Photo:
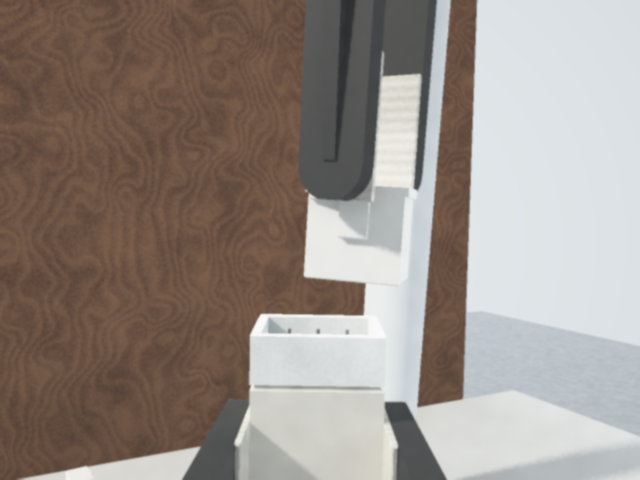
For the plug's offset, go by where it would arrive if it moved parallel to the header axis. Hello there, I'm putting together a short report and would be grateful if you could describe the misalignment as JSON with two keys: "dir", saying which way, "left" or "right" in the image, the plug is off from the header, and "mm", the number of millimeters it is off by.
{"dir": "right", "mm": 8.1}

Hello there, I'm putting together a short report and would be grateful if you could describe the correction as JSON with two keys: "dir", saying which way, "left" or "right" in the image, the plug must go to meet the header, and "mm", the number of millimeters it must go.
{"dir": "left", "mm": 8.1}

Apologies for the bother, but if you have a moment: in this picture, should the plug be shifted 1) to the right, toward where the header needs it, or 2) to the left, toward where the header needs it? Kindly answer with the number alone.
2

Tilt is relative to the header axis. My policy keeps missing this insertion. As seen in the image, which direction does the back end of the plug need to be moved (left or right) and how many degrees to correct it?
Left, 3 degrees

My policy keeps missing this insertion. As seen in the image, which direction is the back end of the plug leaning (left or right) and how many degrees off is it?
Right, 3 degrees

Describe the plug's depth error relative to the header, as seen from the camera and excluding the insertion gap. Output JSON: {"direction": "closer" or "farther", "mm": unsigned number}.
{"direction": "farther", "mm": 15.0}

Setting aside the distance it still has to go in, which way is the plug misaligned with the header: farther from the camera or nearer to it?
Farther
